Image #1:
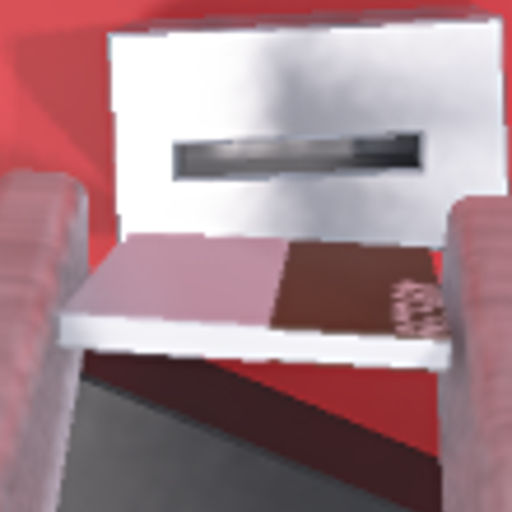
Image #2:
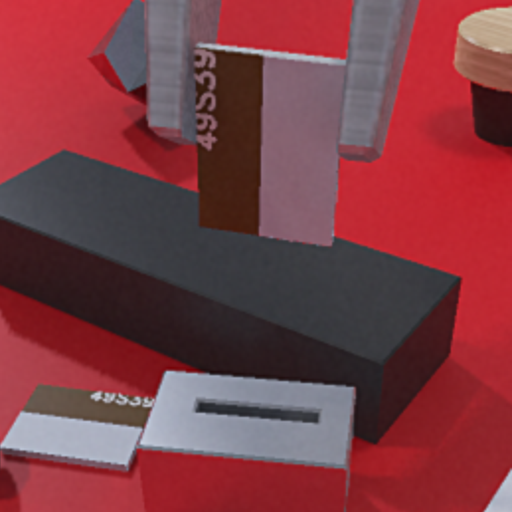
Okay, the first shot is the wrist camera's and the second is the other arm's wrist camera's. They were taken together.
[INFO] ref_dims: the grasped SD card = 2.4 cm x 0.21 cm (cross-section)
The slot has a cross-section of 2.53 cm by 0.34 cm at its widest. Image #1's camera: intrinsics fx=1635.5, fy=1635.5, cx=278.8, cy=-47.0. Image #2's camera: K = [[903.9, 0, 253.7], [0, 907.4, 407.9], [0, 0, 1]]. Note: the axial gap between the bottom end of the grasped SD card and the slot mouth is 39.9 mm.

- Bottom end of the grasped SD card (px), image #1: [278, 251]
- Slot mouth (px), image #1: [298, 157]
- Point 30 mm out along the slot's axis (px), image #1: [298, 203]
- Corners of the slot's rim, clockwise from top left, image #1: [177, 146], [419, 135], [420, 168], [178, 178]
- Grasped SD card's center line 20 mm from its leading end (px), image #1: [264, 302]
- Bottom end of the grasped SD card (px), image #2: [265, 234]
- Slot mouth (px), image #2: [257, 410]
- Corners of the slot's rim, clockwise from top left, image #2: [198, 399], [319, 410], [317, 421], [195, 410]
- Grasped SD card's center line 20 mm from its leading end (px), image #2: [268, 127]
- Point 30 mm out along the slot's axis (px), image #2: [255, 287]
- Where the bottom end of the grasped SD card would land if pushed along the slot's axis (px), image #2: [267, 404]
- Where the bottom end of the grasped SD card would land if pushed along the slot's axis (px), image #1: [283, 178]
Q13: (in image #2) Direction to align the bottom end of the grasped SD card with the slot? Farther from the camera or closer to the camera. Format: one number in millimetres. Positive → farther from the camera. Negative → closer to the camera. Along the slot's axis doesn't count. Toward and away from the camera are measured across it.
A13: -1.9
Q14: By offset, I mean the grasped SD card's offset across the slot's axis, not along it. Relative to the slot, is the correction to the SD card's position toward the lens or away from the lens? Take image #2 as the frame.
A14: Toward the lens
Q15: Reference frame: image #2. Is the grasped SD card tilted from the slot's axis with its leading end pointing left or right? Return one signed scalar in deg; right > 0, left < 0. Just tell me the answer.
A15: -2
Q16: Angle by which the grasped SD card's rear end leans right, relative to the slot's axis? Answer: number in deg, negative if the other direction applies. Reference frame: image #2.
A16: 2
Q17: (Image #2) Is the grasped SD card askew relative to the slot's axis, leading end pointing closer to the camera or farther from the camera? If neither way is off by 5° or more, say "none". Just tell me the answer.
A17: none
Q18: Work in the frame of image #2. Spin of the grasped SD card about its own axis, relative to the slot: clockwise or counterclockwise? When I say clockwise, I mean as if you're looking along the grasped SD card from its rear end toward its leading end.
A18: Clockwise
